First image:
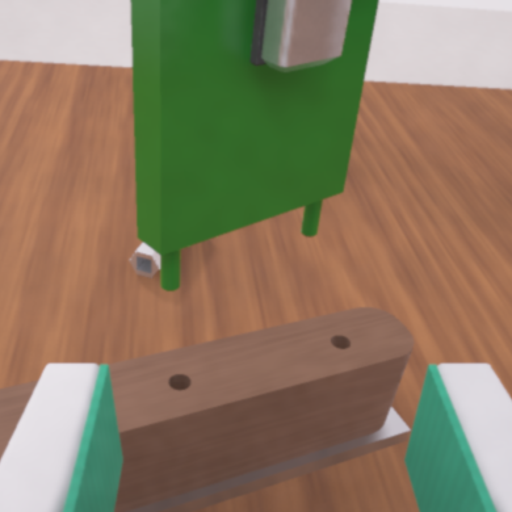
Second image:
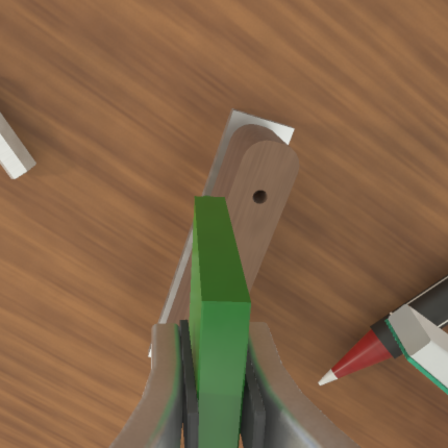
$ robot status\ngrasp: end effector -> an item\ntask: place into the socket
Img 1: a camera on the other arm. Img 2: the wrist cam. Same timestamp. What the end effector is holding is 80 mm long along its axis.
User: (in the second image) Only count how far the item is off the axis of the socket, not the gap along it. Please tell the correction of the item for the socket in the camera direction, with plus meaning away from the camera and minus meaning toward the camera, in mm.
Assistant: +9.4 mm

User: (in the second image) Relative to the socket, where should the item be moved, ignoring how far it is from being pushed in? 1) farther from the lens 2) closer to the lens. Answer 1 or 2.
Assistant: 1

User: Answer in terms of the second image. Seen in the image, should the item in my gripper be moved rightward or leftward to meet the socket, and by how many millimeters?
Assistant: Rightward, 14.4 mm

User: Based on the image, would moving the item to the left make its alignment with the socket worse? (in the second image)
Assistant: Yes

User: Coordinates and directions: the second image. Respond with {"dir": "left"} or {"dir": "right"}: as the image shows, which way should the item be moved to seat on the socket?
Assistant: {"dir": "right"}

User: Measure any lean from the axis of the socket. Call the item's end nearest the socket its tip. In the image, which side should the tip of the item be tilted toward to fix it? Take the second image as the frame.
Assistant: Left

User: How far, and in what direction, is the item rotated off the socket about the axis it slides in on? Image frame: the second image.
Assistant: 16 degrees counterclockwise

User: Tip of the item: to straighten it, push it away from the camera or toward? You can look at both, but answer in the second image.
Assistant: Toward

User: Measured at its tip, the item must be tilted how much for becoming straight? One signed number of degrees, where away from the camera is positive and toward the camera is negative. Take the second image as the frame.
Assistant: -2°
